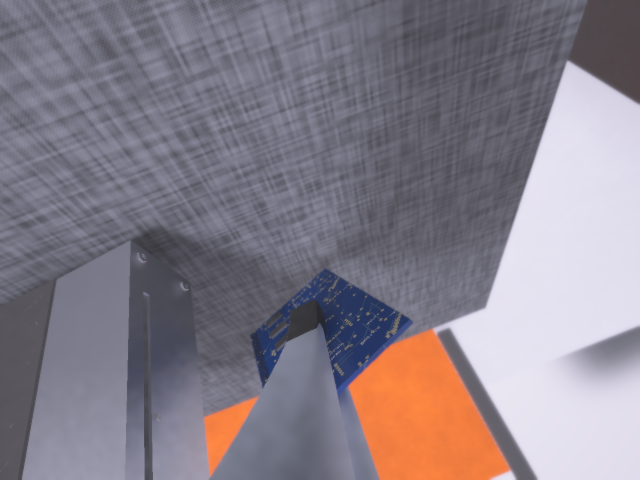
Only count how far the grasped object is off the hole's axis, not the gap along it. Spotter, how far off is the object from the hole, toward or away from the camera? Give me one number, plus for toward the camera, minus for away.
-32 mm
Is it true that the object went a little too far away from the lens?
Yes
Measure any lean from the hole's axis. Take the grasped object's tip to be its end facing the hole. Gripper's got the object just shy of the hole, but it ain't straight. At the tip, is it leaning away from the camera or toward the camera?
Toward
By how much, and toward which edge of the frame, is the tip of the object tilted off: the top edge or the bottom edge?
17° toward the bottom edge
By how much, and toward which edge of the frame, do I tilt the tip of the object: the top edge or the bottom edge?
17° toward the top edge
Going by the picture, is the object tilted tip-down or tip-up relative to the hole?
tip-down
